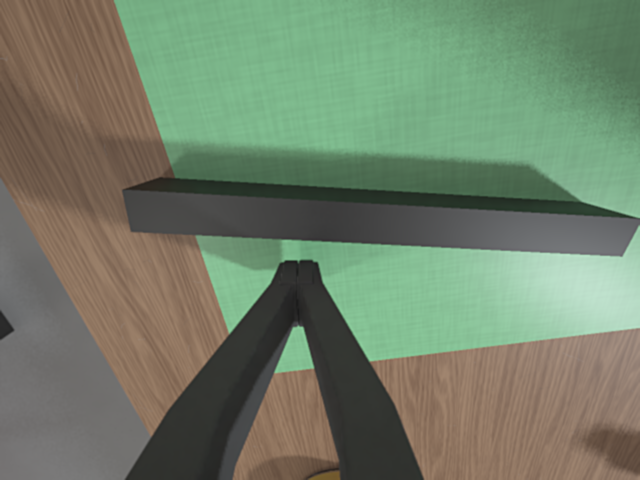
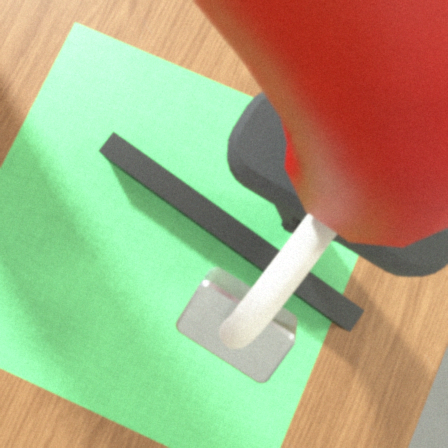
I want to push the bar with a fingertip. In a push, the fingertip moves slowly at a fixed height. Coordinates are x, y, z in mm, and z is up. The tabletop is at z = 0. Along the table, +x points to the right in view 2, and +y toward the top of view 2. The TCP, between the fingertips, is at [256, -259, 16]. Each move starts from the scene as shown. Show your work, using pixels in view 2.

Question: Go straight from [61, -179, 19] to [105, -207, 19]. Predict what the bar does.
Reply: Center of mass: [228, 231]
Path: [54, 120] to [108, 154]
The line of the push goes through the center of mass.
That leaves almost no lever to turn it.
Answer: It slides along with almost no turn.

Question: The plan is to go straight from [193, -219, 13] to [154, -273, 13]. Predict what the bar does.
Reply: Center of mass: [228, 231]
Path: [218, 171] to [169, 237]
Looking along the push, its line passes 35 mm right of the center of mass.
Pushing on the right turns it counterclockwise.
Answer: It slides, and turns counterclockwise by about 25° (seen from above).
